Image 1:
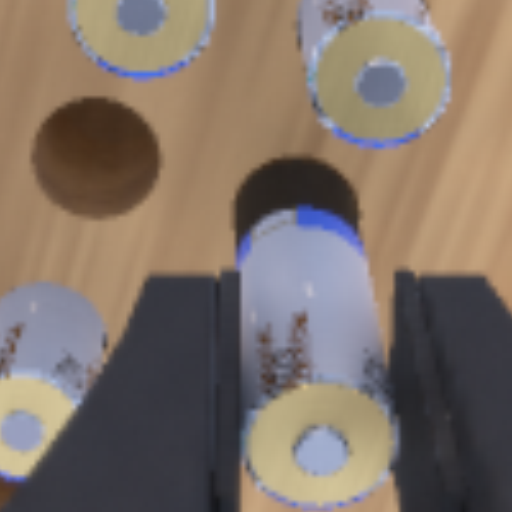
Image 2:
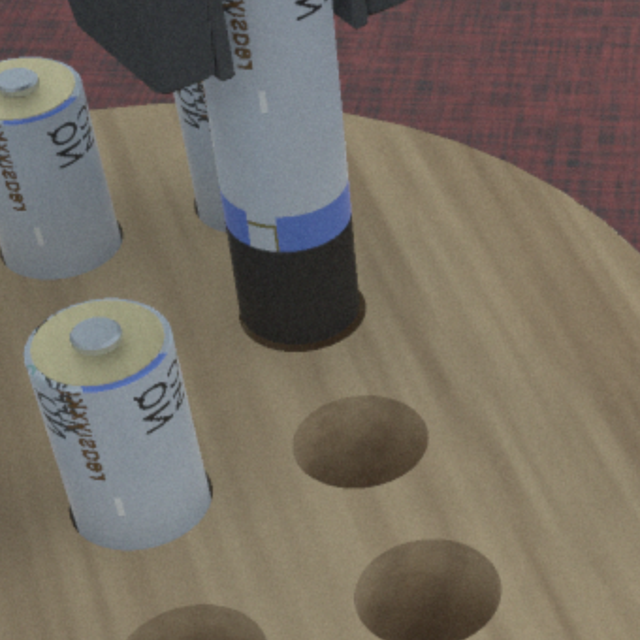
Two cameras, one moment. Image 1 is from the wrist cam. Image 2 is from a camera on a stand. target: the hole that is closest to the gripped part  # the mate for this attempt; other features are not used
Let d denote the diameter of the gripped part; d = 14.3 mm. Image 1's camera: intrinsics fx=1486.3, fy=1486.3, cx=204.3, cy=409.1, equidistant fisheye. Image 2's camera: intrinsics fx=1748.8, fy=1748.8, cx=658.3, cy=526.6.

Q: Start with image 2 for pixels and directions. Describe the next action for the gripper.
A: It's lined up and straight, so slide it straight in.
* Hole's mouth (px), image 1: (296, 216)
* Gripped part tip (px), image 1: (295, 214)
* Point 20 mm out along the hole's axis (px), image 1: (302, 286)
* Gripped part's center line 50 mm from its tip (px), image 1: (320, 446)
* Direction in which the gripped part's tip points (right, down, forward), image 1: [0.01, -0.52, 0.85]
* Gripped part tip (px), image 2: (300, 307)
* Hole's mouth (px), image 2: (303, 311)
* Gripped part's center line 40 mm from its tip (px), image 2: (263, 12)
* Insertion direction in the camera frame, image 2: [-0.02, 0.69, 0.72]
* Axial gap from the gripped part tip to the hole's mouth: 0.4 mm
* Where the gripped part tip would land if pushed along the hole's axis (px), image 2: (300, 310)
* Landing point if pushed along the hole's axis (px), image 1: (295, 213)
